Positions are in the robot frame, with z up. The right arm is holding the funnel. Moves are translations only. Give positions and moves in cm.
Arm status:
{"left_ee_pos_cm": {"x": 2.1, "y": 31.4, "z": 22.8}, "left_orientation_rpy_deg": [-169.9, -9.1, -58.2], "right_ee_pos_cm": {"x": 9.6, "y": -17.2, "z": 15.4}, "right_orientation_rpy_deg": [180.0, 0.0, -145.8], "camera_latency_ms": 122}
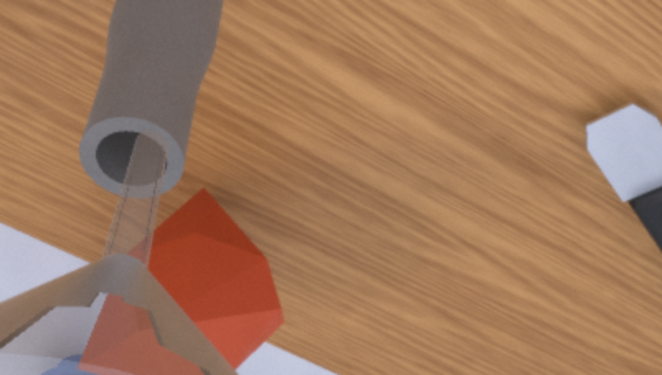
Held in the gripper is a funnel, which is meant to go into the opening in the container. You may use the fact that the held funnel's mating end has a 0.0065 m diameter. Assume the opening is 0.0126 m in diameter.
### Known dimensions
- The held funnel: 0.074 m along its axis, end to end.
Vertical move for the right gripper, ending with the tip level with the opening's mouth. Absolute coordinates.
{"x": 9.6, "y": -17.2, "z": 14.7}
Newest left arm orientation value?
[-169.9, -9.1, -58.2]
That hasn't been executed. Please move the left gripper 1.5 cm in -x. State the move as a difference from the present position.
{"x": -1.5, "y": 0.0, "z": 0.0}
